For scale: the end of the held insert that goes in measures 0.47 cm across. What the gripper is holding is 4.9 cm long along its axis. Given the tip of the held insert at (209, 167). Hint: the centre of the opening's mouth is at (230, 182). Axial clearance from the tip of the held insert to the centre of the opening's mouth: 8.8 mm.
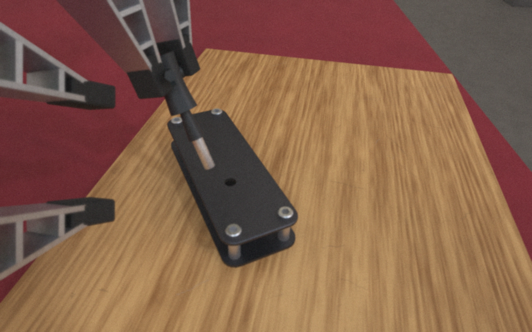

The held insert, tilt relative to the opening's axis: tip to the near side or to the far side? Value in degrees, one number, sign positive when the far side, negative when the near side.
-20

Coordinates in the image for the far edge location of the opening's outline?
(229, 178)

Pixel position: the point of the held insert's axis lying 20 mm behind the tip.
(190, 125)

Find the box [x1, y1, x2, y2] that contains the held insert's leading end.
[204, 164, 214, 169]

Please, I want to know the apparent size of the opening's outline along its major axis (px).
12

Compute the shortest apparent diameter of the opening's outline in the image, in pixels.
8

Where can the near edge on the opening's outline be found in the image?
(230, 186)

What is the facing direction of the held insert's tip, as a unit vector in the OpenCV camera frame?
[0.33, 0.86, 0.38]

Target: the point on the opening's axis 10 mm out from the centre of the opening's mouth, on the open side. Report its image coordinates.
(229, 165)

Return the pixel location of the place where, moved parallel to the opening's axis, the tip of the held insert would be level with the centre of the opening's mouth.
(211, 182)
